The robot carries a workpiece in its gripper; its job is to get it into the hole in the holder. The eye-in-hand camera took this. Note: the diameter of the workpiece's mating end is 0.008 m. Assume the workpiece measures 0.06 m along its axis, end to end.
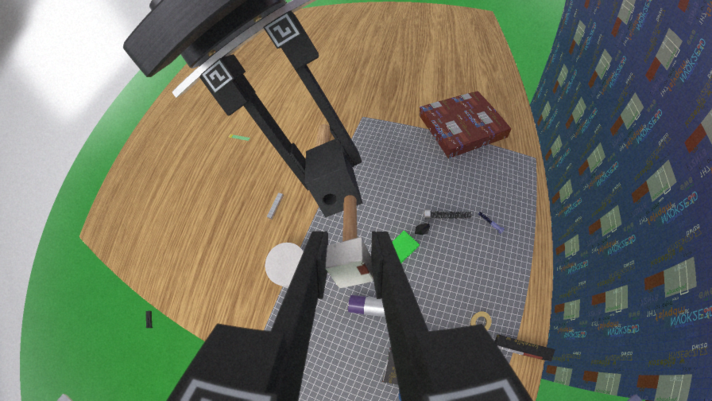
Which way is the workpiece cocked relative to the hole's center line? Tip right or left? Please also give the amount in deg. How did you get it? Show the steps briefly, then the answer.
Tip at (350, 200)
50 mm back along its center line: (350, 260)
If it were straight, that would be at (363, 259)
The difference has a component of 12.9 px left
At about 1.99 px/mm, that's 12.9 / 1.99 = 6.5 mm
Its back end leans asin(6.5 / 50) = 7° that way, so its tip points right
So: right, 7°
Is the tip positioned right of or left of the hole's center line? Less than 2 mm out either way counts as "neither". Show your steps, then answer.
Tip at (350, 200), hole at (330, 200)
Gap along the axis ≈ 10.2 mm
Pushed straight in, it lands at (348, 191)
Its miss has a component of 19.2 px right
Scale that way ≈ 1.46 px/mm
Offset = 19.2 / 1.46 = 13.2 mm
So: right
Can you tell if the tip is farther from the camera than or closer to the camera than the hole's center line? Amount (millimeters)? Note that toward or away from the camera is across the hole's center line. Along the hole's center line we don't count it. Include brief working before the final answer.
Tip at (350, 200), hole at (330, 200)
Gap along the axis ≈ 10.2 mm
Pushed straight in, it lands at (348, 191)
Its miss has a component of 6.0 px closer to the camera
Scale that way ≈ 1.18 px/mm
Offset = 6.0 / 1.18 = 5.1 mm
So: closer, 5.1 mm
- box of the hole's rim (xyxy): [323, 194, 337, 205]
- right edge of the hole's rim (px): (337, 199)
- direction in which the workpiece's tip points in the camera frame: [0.00, -0.59, 0.81]
